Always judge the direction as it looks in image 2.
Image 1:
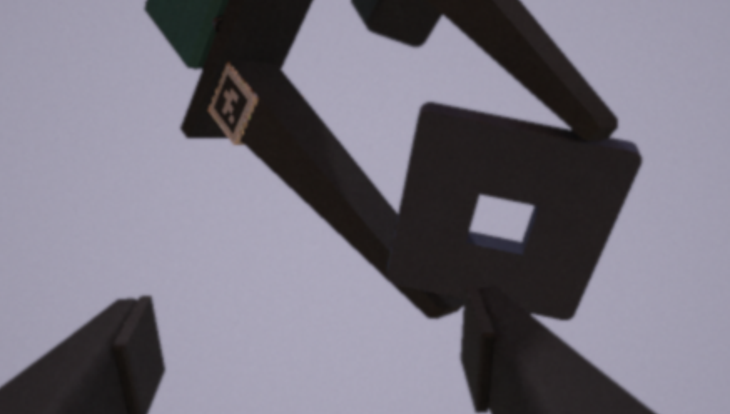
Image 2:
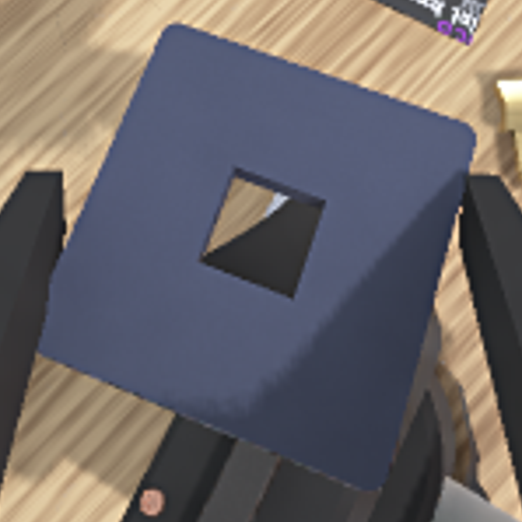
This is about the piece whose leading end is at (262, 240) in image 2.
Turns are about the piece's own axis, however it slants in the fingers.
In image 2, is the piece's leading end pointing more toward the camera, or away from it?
away
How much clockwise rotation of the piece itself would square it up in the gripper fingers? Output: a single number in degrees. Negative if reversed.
-19.8
